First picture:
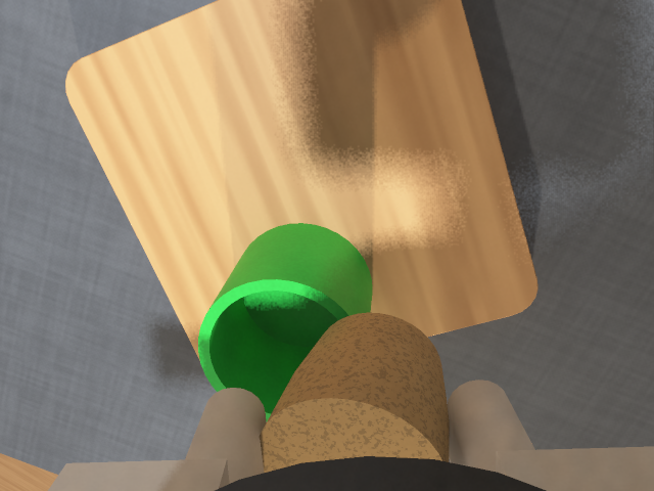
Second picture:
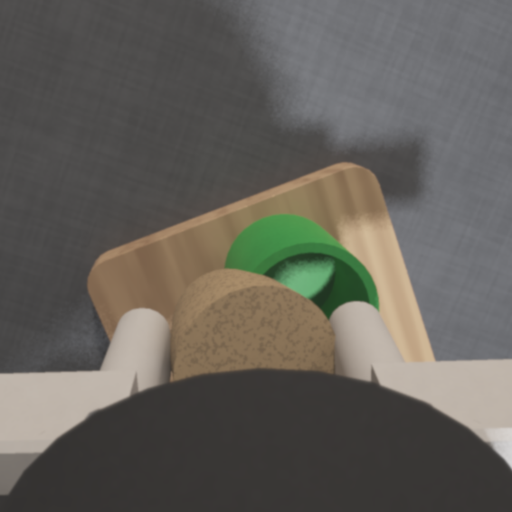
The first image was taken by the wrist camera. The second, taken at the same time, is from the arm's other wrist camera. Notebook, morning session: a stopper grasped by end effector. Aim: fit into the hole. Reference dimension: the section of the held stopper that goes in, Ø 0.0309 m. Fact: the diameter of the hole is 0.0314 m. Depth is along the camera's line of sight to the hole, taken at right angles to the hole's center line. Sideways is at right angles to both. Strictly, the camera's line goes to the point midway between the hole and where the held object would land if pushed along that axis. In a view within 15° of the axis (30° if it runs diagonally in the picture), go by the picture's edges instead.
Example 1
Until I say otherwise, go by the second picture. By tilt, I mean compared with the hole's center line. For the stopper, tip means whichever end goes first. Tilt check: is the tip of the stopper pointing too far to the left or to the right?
left

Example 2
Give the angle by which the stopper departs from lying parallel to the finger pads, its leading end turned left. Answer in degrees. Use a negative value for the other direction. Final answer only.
13

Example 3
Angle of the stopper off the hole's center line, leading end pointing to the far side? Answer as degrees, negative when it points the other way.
2

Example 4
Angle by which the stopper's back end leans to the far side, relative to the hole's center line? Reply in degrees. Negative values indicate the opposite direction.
-2

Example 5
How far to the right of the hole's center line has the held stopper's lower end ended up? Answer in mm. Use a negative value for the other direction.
-19.6

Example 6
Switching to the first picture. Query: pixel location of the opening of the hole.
(280,356)

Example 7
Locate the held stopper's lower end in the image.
(378,365)

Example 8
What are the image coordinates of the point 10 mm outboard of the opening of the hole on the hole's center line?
(271,383)

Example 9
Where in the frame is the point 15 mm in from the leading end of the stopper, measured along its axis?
(364,416)

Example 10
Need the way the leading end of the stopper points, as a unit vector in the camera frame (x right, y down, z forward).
[0.24, -0.46, 0.86]

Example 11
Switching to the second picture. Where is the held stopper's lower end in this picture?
(226,321)

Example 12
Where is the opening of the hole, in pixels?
(308,313)

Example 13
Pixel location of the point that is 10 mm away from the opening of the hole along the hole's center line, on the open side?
(319,330)

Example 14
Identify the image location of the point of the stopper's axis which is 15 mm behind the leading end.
(241,344)

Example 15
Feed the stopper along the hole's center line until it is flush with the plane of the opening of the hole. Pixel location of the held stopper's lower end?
(225,318)

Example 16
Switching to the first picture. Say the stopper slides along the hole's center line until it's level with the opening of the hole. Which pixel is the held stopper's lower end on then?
(378,359)

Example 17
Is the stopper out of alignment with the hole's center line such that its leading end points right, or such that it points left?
Right

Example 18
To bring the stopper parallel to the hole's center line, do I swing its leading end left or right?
Left
